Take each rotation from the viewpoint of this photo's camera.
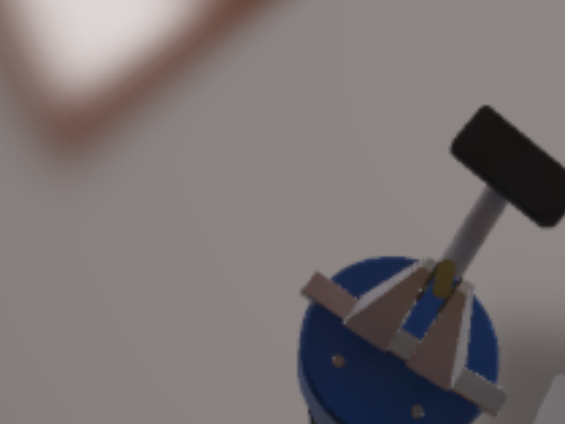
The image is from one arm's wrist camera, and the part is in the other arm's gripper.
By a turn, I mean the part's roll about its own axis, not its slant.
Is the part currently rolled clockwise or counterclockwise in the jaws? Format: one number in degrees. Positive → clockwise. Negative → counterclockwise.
-18
